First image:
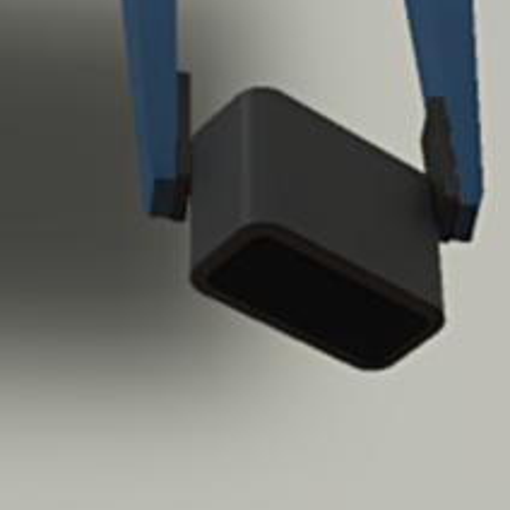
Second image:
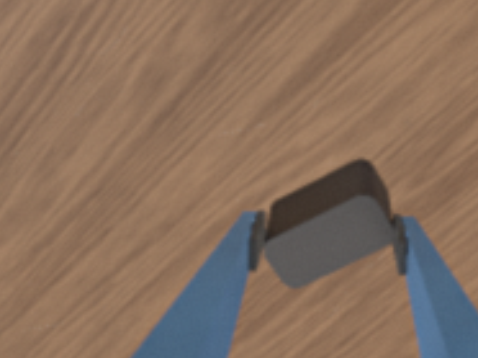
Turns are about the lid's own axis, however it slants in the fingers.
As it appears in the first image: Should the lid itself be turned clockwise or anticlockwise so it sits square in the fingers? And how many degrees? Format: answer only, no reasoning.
31° anticlockwise

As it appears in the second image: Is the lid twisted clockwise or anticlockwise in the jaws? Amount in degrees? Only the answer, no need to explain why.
31° anticlockwise

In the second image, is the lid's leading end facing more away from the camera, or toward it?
away

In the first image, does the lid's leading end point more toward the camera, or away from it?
toward
